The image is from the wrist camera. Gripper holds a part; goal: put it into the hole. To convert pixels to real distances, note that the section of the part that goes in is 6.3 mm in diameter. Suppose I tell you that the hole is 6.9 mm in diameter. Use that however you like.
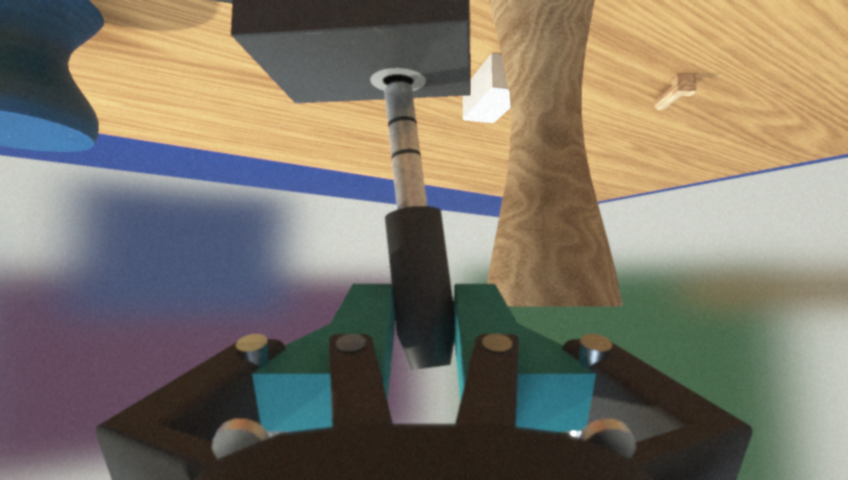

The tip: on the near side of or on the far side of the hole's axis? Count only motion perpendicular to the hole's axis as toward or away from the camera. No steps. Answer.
Far side

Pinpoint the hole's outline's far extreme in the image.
(398, 87)

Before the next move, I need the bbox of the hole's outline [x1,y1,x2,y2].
[382, 73, 413, 87]

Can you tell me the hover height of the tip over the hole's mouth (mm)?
0.5 mm

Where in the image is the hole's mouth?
(398, 80)

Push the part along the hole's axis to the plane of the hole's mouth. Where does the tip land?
(397, 84)

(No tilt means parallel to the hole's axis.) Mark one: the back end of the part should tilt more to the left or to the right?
left

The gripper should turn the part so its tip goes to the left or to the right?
So the tip goes to the right.

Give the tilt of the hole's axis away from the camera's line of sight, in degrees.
65°

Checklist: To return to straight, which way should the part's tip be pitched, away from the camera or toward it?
The tip should be pitched 7° toward the camera.

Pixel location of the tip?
(397, 86)
